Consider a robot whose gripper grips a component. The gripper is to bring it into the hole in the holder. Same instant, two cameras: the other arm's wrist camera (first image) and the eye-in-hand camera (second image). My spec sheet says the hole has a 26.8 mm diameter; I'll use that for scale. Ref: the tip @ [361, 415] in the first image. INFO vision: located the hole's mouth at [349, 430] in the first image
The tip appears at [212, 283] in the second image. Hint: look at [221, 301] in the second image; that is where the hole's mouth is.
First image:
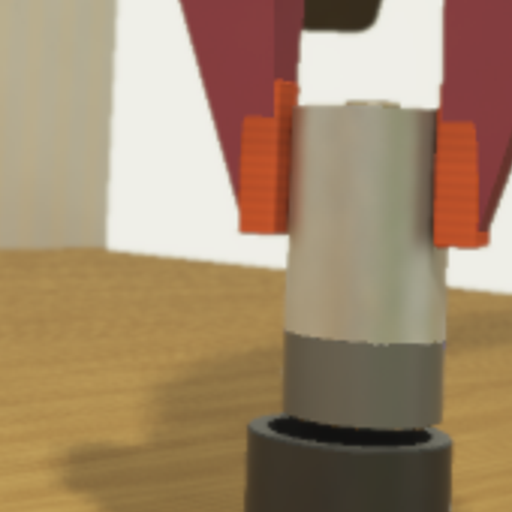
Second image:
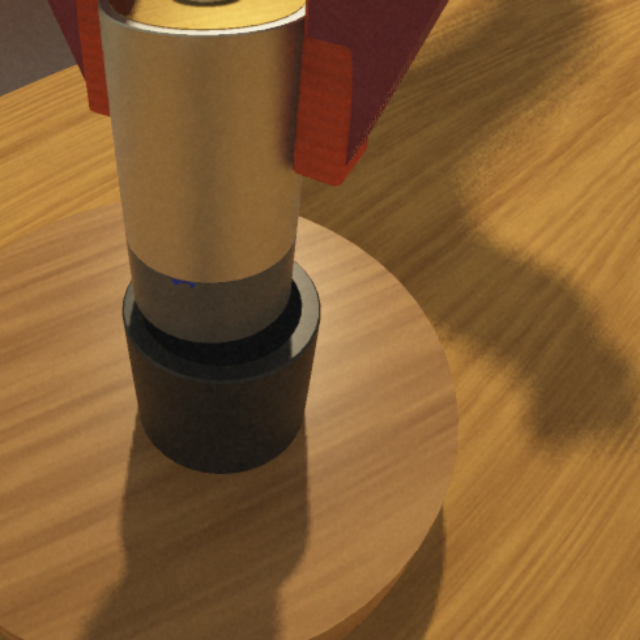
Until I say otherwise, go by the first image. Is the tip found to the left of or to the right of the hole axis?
right
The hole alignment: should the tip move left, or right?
left
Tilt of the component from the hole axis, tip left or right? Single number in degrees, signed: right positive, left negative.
0
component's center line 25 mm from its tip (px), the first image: [366, 261]
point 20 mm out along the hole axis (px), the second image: [221, 207]
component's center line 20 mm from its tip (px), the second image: [210, 186]
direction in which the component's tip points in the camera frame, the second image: [0.00, 0.63, 0.78]
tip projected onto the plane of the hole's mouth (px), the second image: [212, 294]
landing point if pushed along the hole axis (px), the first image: [360, 432]
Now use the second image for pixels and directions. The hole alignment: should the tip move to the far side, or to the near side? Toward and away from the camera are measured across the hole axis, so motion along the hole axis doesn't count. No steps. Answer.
near side
